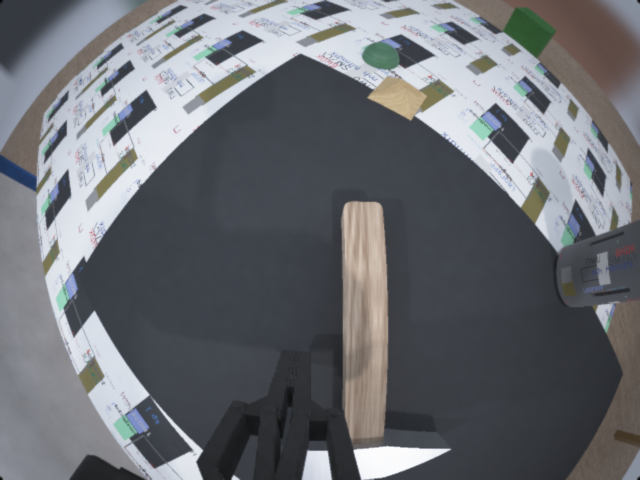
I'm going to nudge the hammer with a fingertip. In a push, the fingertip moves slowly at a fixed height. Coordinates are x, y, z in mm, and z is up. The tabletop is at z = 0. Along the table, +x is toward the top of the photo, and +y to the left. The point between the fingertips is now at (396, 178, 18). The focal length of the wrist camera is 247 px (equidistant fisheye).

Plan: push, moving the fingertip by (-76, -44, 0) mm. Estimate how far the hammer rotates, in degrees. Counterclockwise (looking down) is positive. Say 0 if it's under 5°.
0
